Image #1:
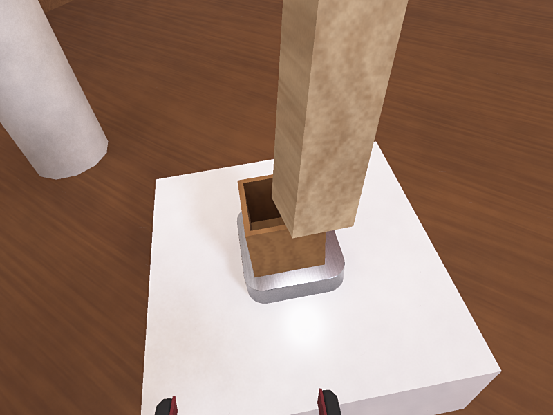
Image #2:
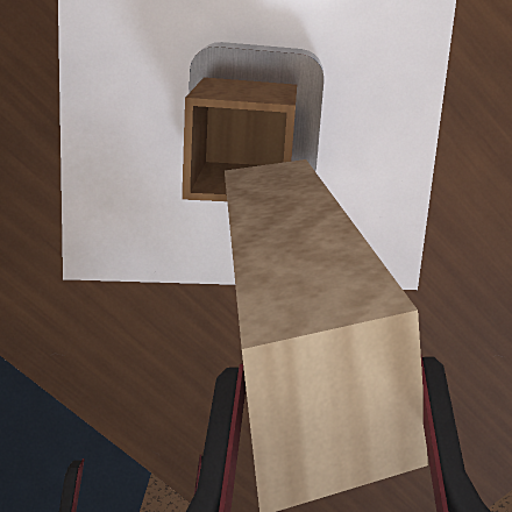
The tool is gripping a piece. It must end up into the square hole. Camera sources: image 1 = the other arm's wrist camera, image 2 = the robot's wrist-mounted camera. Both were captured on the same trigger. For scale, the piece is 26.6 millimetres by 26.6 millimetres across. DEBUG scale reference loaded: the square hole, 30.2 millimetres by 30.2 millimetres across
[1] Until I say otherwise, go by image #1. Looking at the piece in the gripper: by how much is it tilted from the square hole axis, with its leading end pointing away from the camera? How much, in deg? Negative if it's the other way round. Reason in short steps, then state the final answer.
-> Leading end at (311, 211)
50 mm back along its center line: (327, 99)
If it were straight, that would be at (308, 111)
The difference has a component of 12.8 px further from the camera
At about 1.72 px/mm, that's 12.8 / 1.72 = 7.4 mm
Its rear end leans asin(7.4 / 50) = 9° that way, so its leading end points nearer to the camera
Answer: -9
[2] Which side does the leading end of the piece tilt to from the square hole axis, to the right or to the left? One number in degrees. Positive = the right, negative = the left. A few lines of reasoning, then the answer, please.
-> Leading end at (311, 211)
50 mm back along its center line: (327, 99)
If it were straight, that would be at (308, 111)
The difference has a component of 20.3 px to the right
At about 2.99 px/mm, that's 20.3 / 2.99 = 6.8 mm
Its rear end leans asin(6.8 / 50) = 8° that way, so its leading end points to the left
Answer: -8
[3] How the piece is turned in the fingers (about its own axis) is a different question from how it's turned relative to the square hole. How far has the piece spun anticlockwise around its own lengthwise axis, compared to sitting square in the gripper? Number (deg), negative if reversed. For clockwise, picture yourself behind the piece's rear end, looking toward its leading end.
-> 4
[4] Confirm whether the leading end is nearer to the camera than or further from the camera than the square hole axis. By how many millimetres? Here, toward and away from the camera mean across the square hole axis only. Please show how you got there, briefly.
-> Image #1: leading end at (311, 211), square hole at (278, 199)
Image #2: leading end at (269, 203), square hole at (238, 152)
Let g be the gap along the axis, d the offset away from image #1's camera, and s the offset to the right in image #1
s ≈ 13.8 mm
In image #1 it looks -6.4 mm out along the axis: 0.68 g + 0.73 d - 0.04 s = -6.4
In image #2 it looks 12.6 mm out along the axis: 0.34 g - 0.93 d - 0.12 s = 12.6
Solving: g = 5.6 mm, d = -13.3 mm
Answer: 13.3 mm nearer
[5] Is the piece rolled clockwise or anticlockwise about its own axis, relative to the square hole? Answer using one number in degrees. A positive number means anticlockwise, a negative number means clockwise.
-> 9
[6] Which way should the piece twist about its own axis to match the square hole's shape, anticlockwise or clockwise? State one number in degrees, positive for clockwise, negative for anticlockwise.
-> 9
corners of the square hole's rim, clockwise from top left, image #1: (243, 183), (304, 172), (318, 218), (250, 230)
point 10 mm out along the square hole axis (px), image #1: (277, 184)
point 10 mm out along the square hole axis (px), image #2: (234, 163)
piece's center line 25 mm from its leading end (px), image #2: (278, 229)
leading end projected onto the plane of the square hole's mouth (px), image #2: (271, 196)
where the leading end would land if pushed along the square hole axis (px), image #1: (311, 219)
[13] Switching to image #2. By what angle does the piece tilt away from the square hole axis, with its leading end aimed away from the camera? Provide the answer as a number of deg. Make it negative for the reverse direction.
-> 9
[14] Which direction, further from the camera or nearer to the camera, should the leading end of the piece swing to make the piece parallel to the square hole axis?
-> nearer
